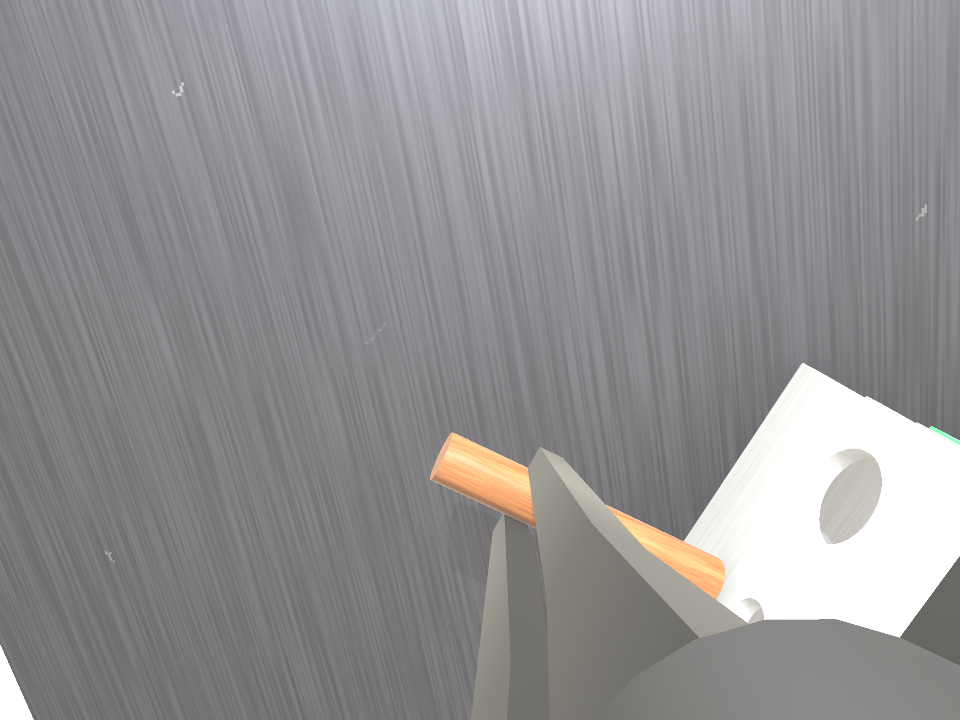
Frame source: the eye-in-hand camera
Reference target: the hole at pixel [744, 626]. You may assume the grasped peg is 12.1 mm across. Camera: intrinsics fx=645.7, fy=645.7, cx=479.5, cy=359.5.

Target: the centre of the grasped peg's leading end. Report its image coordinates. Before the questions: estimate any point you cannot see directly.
(709, 580)
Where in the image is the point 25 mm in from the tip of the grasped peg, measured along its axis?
(620, 539)
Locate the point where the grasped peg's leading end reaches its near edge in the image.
(722, 586)
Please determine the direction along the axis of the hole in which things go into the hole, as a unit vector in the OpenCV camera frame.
[0.89, 0.44, 0.11]
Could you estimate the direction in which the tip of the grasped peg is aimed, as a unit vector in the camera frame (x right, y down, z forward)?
[0.89, 0.44, 0.11]
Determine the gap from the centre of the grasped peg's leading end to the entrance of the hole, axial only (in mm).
2
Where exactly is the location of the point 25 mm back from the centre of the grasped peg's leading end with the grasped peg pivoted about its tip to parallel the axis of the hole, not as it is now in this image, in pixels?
(620, 539)
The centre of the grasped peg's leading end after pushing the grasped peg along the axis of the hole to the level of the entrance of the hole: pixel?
(716, 584)
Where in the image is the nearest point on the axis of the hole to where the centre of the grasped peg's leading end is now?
(736, 622)
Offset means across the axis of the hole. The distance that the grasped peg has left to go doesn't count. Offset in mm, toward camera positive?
-16 mm
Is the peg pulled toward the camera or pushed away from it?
pushed
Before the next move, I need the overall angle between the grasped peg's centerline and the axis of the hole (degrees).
0
